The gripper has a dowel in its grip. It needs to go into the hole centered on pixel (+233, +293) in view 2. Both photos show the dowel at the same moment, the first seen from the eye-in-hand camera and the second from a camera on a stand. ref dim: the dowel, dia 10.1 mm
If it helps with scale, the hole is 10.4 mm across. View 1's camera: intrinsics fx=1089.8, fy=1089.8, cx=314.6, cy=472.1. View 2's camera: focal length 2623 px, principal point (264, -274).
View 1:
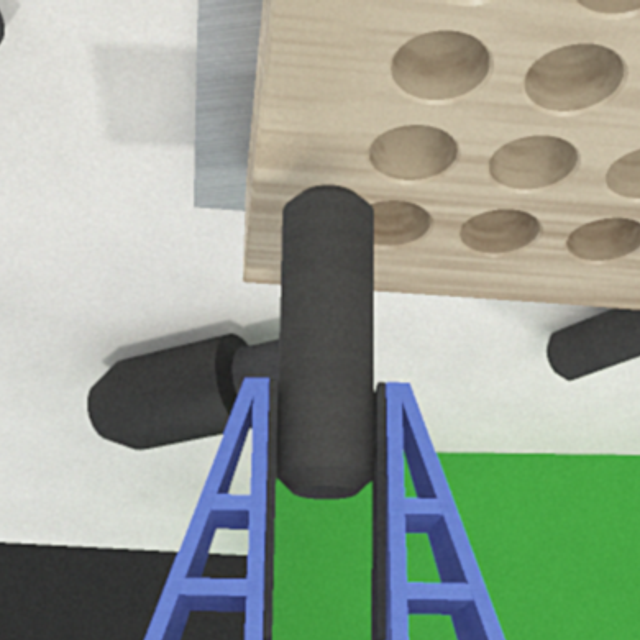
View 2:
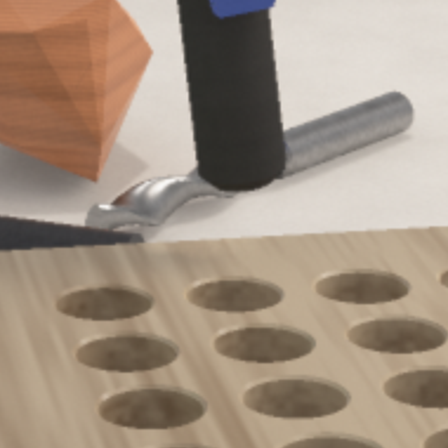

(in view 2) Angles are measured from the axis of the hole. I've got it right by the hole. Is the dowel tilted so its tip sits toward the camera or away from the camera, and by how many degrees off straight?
Tip away from the camera, 2°
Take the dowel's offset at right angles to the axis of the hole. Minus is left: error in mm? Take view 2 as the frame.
1 mm
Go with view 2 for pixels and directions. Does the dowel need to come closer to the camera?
Yes.
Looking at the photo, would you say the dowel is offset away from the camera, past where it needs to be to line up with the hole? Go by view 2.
Yes
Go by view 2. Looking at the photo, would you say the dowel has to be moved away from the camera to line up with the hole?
No
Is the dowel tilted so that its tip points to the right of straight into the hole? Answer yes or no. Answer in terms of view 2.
yes
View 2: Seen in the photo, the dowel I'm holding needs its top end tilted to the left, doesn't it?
No
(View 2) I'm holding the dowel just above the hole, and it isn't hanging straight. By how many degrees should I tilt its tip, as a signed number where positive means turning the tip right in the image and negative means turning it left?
-7°
